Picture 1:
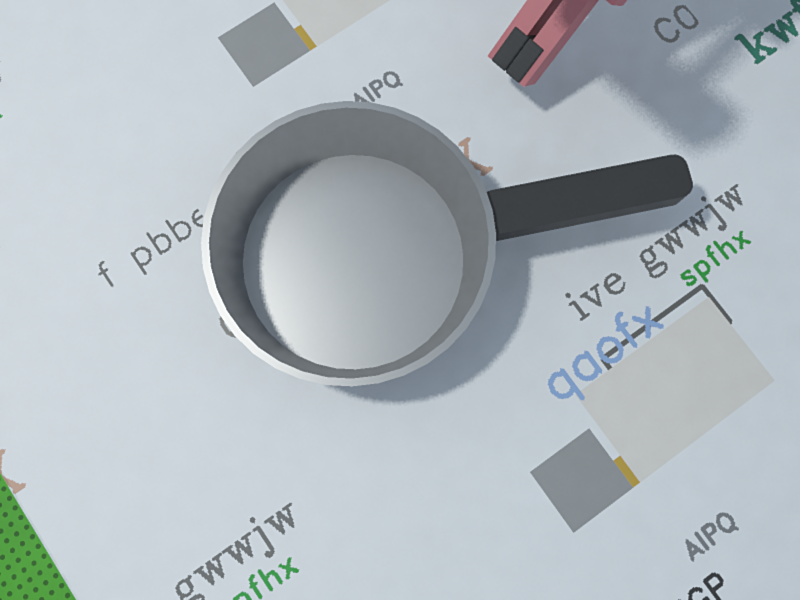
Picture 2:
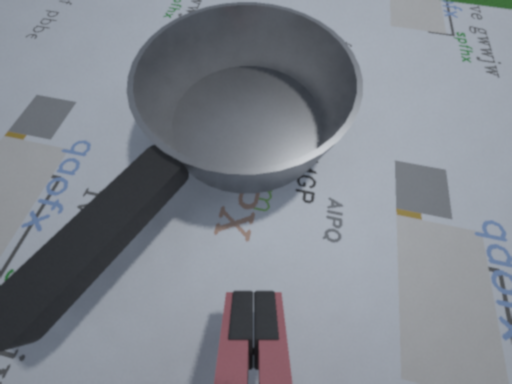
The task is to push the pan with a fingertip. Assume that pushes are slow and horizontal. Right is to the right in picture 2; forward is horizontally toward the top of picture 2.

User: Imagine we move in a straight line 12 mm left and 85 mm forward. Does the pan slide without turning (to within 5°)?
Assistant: Yes

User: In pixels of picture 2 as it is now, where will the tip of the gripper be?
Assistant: [235, 152]

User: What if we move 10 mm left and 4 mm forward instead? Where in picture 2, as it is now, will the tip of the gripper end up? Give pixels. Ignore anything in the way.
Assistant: [232, 296]

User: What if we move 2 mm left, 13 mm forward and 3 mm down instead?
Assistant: [250, 277]

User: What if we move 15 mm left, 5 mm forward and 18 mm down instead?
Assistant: [227, 292]
